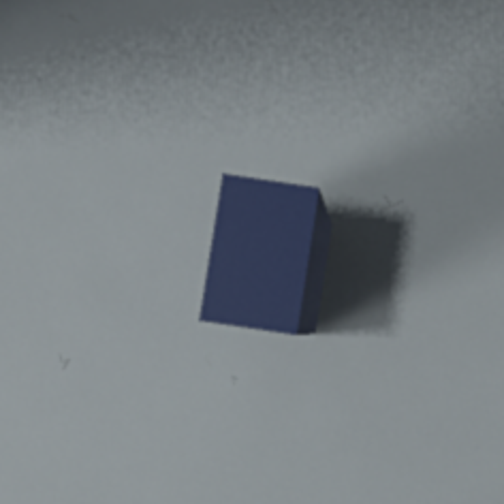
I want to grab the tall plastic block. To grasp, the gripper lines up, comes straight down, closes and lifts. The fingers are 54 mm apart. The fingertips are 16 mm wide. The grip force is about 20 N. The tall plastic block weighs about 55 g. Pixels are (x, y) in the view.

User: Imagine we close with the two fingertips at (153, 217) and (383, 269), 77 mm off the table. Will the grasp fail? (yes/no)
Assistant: no
